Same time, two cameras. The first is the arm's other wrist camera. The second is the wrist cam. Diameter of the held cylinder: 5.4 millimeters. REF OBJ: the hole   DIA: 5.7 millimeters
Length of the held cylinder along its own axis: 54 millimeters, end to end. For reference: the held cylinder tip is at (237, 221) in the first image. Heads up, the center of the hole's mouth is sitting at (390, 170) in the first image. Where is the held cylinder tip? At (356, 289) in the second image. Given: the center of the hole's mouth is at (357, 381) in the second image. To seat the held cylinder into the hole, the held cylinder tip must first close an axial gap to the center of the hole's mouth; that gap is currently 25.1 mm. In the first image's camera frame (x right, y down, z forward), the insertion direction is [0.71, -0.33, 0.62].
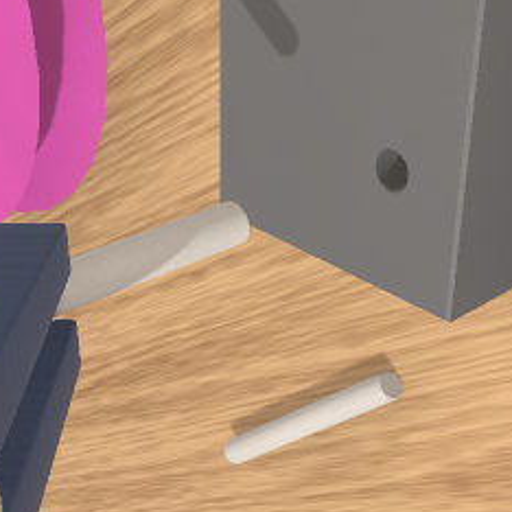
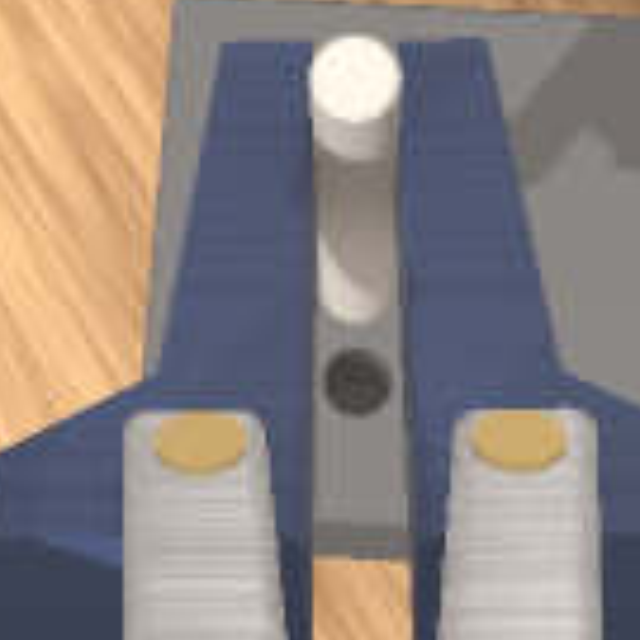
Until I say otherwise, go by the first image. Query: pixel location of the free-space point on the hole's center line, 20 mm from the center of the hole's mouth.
(282, 215)
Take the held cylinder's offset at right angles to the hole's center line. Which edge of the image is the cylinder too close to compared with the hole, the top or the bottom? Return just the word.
top
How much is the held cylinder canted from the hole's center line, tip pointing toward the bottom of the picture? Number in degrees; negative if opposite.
1
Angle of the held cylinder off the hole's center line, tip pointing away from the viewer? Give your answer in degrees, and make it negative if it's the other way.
-1
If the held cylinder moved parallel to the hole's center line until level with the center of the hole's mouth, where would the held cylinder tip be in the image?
(375, 165)
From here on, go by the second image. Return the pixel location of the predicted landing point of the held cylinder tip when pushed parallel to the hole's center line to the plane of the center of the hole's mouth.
(357, 349)
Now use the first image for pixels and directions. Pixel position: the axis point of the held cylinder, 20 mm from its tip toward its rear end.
(100, 273)
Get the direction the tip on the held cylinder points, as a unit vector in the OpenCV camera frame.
[0.73, -0.31, 0.61]
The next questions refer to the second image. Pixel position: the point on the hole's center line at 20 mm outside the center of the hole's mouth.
(357, 336)
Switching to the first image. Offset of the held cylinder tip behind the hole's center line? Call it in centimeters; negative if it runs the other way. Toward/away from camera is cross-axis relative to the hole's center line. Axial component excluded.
0.23
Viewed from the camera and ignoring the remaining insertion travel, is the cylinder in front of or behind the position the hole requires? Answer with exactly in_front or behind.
behind
